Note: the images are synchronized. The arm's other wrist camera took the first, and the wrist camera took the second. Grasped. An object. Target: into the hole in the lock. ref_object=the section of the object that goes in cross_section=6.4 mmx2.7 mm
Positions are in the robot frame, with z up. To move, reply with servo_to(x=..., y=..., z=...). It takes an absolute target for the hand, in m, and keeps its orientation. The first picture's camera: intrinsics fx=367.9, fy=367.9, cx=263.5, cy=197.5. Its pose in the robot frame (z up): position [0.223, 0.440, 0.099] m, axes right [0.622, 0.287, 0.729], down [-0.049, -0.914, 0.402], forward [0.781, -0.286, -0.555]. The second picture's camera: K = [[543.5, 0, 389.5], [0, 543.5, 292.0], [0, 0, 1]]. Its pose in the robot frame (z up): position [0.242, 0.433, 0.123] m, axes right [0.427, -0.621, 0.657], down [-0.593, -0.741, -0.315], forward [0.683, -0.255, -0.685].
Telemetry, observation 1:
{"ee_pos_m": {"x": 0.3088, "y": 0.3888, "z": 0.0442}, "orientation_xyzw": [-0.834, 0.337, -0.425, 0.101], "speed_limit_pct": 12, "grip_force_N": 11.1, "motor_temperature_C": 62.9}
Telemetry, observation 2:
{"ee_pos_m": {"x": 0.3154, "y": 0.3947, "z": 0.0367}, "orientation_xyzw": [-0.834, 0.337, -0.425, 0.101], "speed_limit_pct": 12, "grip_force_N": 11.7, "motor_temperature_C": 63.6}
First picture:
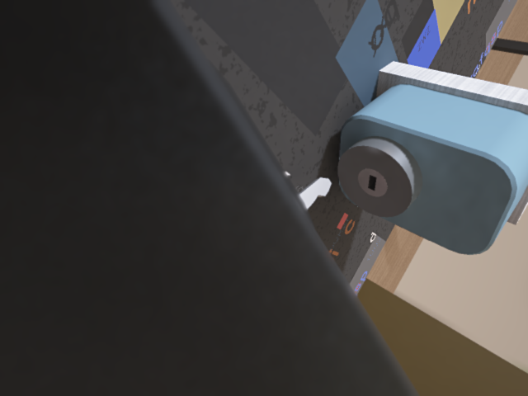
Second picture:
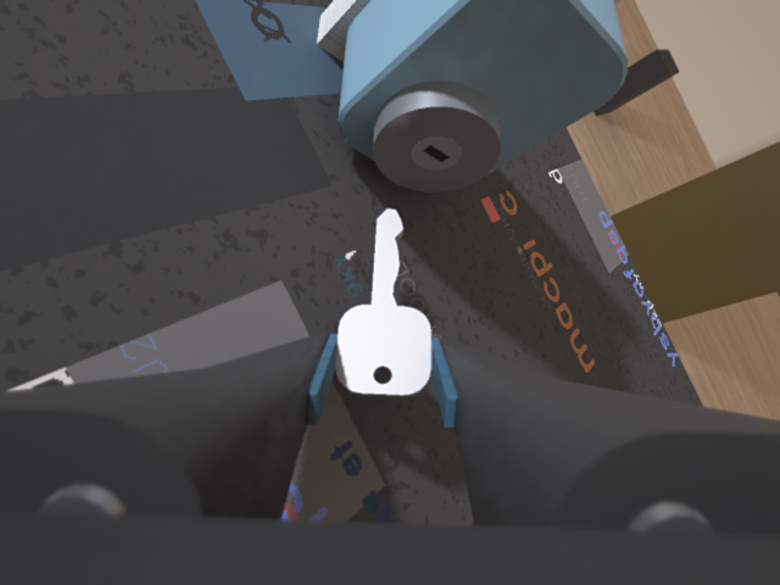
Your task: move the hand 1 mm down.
servo_to(x=0.3154, y=0.3947, z=0.0357)
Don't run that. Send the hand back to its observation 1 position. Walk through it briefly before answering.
Now at {"x": 0.3154, "y": 0.3947, "z": 0.0367}
Move by {"x": -0.0066, "y": -0.0059, "z": 0.0075}
x: 0.3154 - 0.0066 = 0.3088
y: 0.3947 - 0.0059 = 0.3888
z: 0.0367 + 0.0075 = 0.0442
Answer: servo_to(x=0.3088, y=0.3888, z=0.0442)
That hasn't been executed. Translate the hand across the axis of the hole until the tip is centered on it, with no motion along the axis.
servo_to(x=0.3184, y=0.3899, z=0.0466)
